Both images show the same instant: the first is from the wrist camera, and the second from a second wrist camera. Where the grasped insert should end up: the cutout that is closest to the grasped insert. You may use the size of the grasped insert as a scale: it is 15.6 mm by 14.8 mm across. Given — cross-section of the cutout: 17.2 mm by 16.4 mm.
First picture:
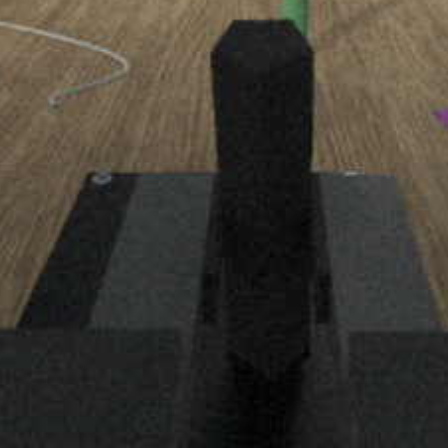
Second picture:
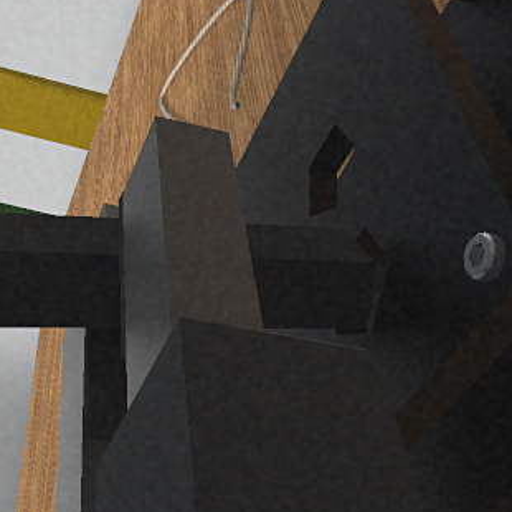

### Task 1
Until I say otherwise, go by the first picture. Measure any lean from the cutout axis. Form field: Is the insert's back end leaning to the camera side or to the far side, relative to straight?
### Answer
The back end leans 13.5° to the camera side.
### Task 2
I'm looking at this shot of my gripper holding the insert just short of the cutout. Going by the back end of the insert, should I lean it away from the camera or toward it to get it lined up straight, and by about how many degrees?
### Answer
Away from the camera, 13.5°
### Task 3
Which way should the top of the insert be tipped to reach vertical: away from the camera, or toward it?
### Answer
away
